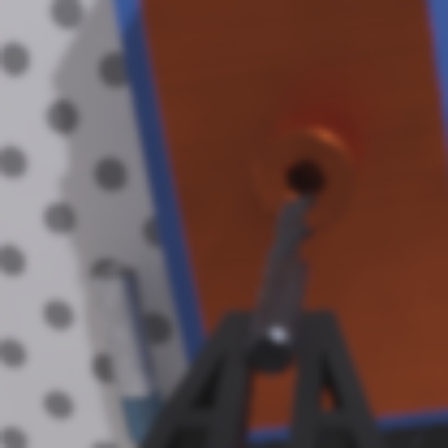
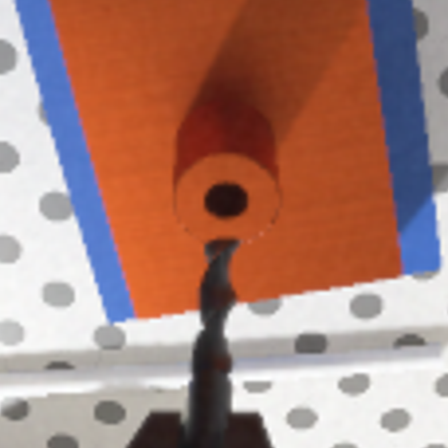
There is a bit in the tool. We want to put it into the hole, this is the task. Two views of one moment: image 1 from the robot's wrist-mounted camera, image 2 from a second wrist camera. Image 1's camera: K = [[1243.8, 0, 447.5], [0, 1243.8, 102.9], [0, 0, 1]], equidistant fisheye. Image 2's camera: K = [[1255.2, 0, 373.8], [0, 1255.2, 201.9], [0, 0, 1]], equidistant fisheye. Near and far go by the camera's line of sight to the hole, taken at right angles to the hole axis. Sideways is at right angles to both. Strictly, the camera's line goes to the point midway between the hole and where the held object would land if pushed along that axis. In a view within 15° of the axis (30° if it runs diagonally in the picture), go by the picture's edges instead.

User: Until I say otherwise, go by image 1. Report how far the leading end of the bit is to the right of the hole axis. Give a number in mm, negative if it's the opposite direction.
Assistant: 1
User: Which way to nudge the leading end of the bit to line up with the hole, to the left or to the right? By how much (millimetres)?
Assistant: Left, 1 mm
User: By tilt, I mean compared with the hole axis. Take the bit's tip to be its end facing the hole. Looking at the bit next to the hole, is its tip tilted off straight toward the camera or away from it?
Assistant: Its tip is tilted off away from the camera.
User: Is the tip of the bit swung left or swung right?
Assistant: It's swung left.
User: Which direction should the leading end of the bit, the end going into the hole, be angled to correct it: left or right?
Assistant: right
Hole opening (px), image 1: (304, 180)
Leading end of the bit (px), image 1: (300, 205)
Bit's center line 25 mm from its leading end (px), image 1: (290, 252)
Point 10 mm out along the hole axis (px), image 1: (297, 196)
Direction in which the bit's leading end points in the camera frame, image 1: [-0.05, -0.21, 0.98]
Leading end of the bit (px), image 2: (222, 244)
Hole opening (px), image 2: (226, 201)
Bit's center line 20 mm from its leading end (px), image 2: (216, 318)
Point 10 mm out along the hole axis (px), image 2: (228, 233)
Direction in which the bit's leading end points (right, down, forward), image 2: [-0.05, -0.54, 0.84]
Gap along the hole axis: 14 mm
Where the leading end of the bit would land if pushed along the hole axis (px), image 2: (221, 199)
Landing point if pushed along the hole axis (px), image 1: (309, 182)
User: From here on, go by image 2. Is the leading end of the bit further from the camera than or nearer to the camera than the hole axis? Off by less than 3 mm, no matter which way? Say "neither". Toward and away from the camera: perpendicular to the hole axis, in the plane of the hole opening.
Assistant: neither
